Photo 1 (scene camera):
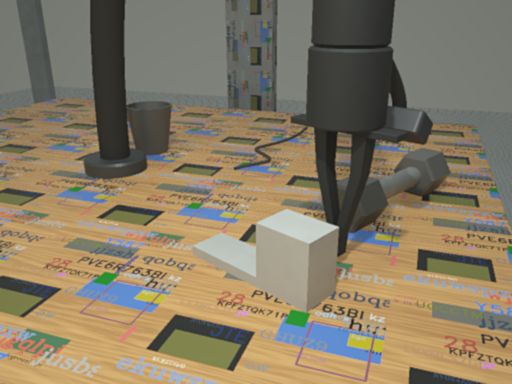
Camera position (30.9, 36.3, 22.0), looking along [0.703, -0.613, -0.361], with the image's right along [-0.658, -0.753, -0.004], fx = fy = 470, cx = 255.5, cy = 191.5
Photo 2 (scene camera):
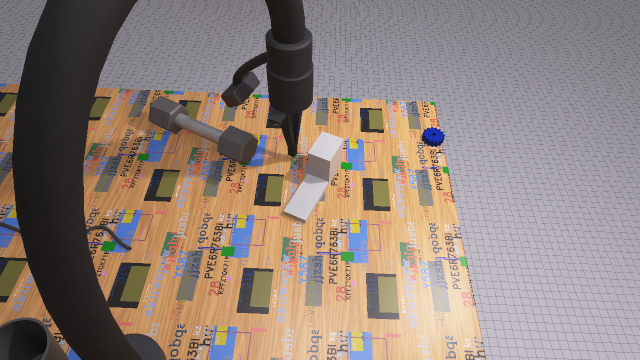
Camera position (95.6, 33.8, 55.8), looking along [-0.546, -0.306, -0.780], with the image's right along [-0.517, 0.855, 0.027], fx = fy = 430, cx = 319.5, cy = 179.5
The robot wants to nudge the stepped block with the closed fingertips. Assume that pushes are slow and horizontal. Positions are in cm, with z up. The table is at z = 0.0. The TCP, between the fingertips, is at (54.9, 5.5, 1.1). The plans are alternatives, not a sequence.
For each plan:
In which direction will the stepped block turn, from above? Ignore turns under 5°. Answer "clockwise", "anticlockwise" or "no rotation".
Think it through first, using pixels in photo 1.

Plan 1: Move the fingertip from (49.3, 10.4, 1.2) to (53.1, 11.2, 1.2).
Center of mass: (282, 258)
Path: (352, 297) to (309, 281)
The line of the push goes through the center of mass.
That leaves almost no lever to turn it.
Answer: no rotation

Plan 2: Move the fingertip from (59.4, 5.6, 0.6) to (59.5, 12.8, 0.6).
Center of mass: (282, 258)
Path: (300, 241) to (244, 265)
Looking along the push, its line passes 3.8 cm right of the center of mass.
Pushing on the right turns it counterclockwise.
Answer: anticlockwise

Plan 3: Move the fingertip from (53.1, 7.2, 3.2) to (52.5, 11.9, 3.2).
Center of mass: (282, 258)
Path: (342, 245) to (310, 266)
Looking along the push, its line passes 3.2 cm left of the center of mass.
Pushing on the left turns it clockwise.
Answer: clockwise

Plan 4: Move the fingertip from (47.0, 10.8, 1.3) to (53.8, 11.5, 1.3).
Center of mass: (282, 258)
Path: (374, 312) to (300, 278)
The line of the push goes through the center of mass.
That leaves almost no lever to turn it.
Answer: no rotation

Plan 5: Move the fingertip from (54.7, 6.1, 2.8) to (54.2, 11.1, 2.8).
Center of mass: (282, 258)
Path: (335, 239) to (301, 259)
Looking along the push, its line passes 1.6 cm left of the center of mass.
Pushing on the left turns it clockwise.
Answer: clockwise
